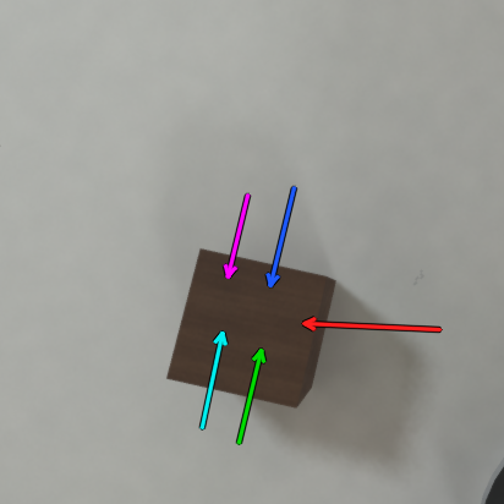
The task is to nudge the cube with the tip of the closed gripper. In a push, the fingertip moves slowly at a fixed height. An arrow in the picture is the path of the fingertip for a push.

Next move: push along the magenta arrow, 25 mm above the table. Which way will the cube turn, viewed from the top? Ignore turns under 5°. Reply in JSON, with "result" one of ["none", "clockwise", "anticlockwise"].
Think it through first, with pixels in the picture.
The push goes from (247, 195) to (228, 276).
In the picture, it goes mostly down.
The center of mass is at (260, 324). Projected to the push's height, it's at (255, 325).
The push's line passes left of the center of mass.
Pushing down, left of the center of mass, turns it counterclockwise.
Answer: {"result": "anticlockwise"}
